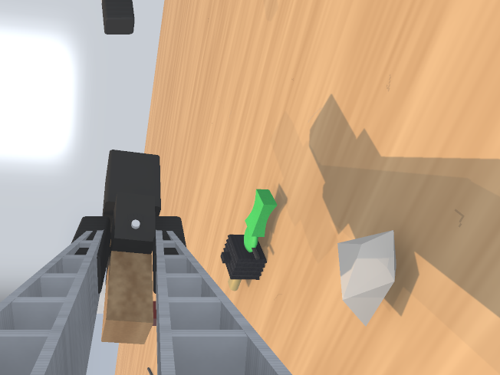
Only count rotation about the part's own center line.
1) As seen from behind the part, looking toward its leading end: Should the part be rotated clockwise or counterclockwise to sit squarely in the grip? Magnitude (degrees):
10° counterclockwise
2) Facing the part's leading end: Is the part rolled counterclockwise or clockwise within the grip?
Counterclockwise
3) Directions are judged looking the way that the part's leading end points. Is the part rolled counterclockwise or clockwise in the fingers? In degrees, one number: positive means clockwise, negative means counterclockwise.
10
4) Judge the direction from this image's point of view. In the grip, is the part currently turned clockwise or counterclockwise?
Clockwise
